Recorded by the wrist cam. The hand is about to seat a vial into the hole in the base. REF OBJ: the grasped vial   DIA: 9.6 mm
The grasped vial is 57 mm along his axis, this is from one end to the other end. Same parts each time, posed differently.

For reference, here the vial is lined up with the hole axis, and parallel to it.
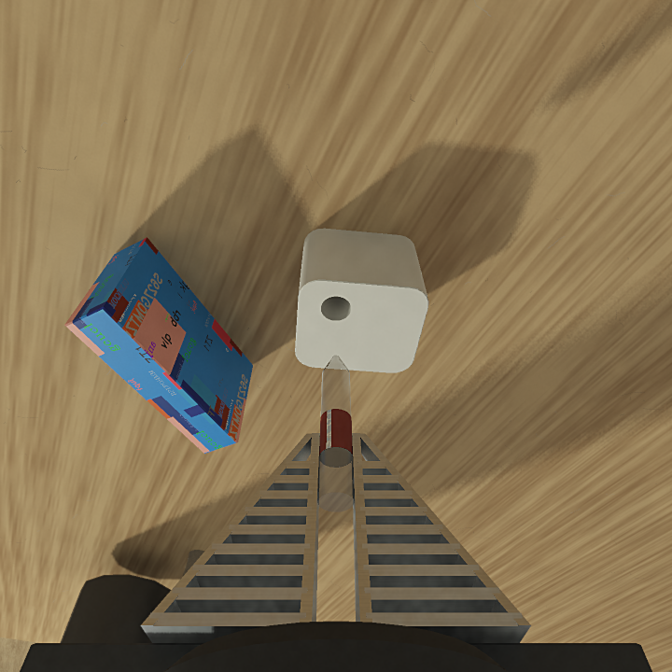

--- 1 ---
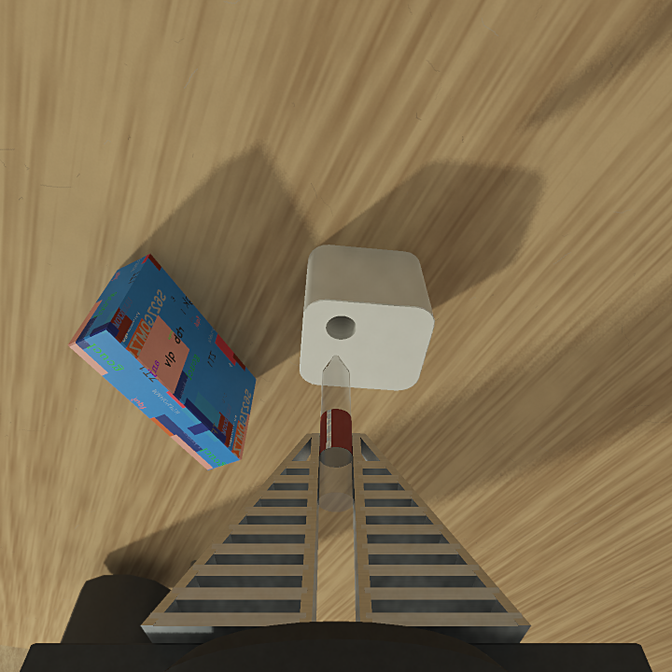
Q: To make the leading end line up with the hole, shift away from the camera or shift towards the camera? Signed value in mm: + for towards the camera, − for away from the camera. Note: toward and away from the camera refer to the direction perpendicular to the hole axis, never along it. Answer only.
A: -5.0
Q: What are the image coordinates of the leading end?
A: [335, 357]
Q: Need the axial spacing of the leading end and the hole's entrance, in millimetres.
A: 23.2 mm

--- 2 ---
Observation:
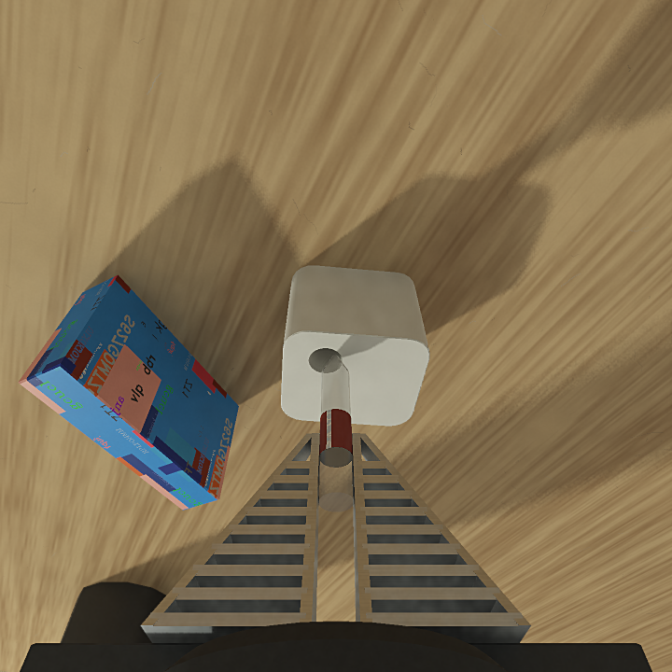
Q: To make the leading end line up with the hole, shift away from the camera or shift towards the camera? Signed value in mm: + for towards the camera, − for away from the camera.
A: -1.9
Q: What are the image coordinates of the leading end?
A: [335, 357]
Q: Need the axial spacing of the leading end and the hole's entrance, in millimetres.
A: 0.2 mm

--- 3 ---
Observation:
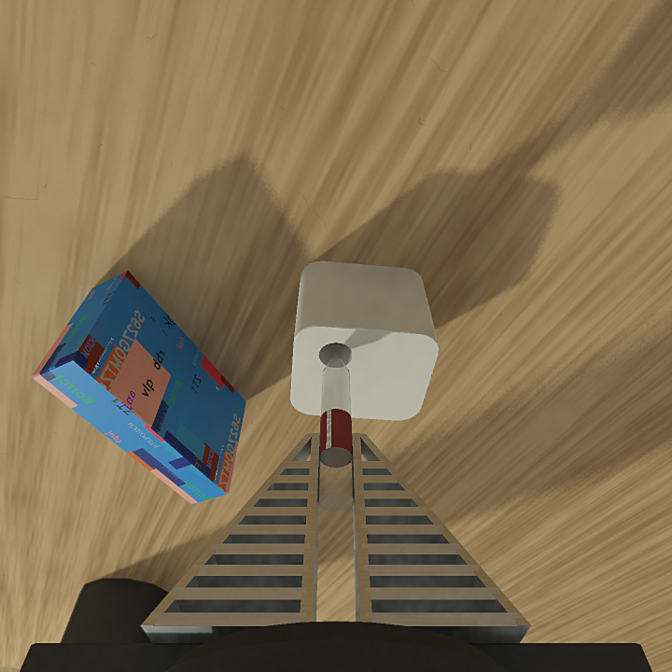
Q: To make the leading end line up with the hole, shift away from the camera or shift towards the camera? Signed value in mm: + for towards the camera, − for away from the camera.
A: -1.1
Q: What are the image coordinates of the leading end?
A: [335, 357]
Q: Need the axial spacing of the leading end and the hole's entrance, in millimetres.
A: 2.3 mm

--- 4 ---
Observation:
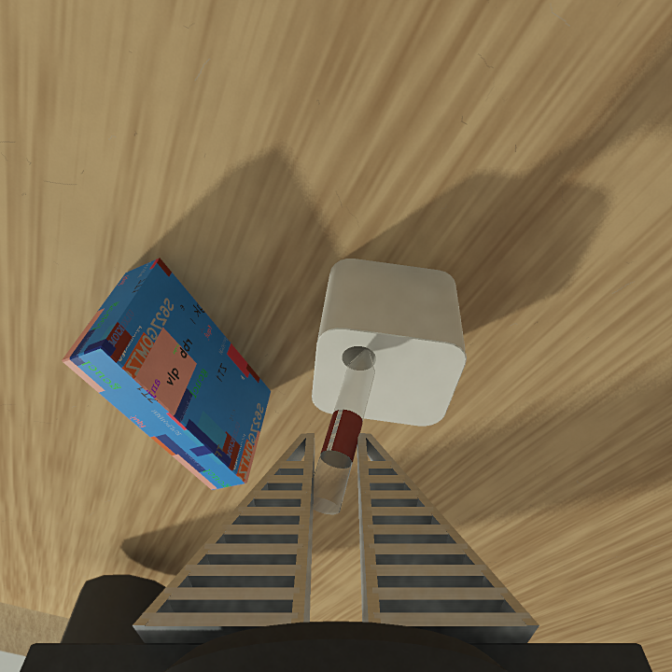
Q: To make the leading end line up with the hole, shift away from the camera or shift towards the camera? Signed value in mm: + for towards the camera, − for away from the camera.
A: -4.2
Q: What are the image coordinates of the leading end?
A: [366, 351]
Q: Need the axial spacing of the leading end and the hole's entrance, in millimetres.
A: 0.5 mm

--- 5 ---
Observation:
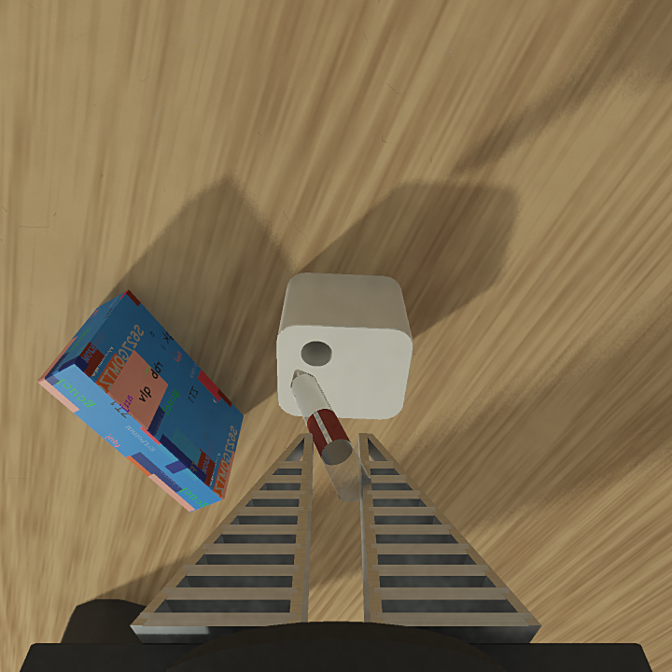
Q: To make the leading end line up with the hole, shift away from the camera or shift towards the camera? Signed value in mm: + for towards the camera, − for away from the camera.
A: -1.6
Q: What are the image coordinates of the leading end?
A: [297, 372]
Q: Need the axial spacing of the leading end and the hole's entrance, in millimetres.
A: 14.2 mm

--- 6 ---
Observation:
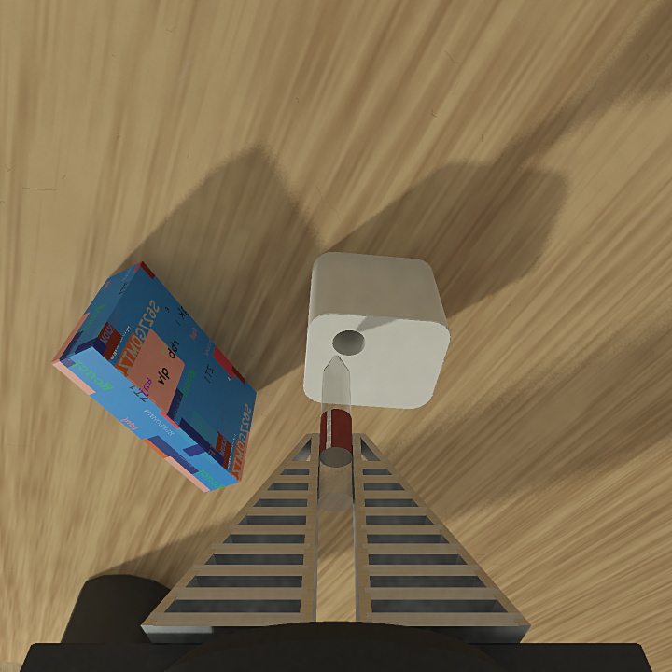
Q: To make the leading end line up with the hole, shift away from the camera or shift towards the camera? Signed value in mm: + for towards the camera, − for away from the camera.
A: +0.2
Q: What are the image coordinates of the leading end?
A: [336, 357]
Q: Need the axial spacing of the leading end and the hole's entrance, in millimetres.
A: 7.5 mm

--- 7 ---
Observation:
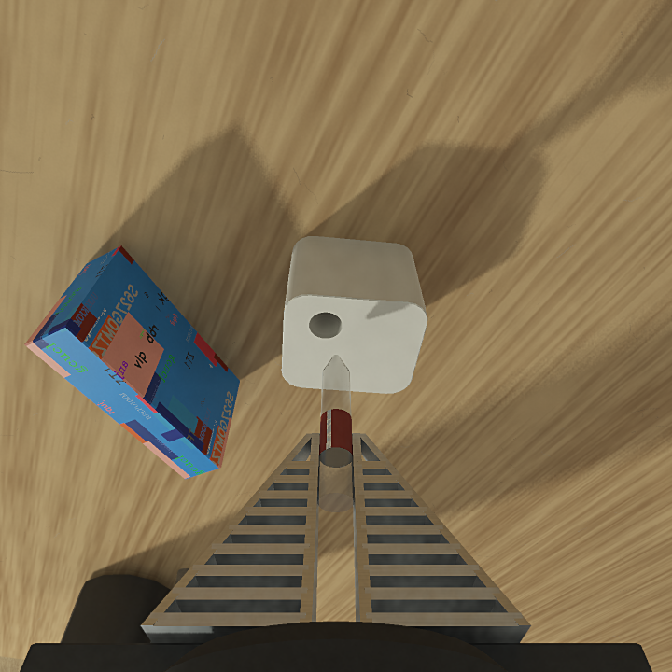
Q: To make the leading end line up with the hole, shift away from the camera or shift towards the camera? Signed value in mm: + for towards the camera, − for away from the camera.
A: +5.5
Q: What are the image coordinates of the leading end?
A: [336, 356]
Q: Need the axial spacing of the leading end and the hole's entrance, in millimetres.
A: 11.0 mm
